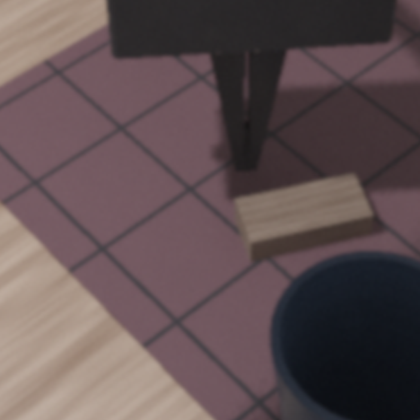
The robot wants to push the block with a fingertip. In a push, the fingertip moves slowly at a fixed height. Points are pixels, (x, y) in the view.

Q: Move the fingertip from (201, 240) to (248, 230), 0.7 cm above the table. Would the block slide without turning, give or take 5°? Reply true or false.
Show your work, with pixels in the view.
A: In the view, it goes mostly right.
The center of mass is at (302, 217).
The push's line passes through the center of mass.
Pushing right, through the center of mass, slides it with almost no turn.
Answer: true
